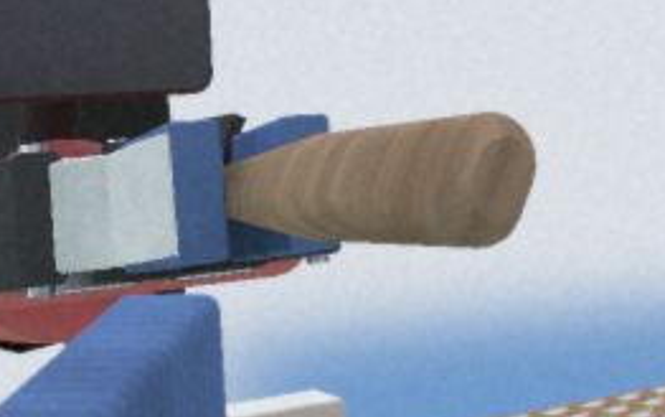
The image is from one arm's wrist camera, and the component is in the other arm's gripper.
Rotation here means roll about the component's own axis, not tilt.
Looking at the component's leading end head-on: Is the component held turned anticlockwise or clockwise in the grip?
clockwise
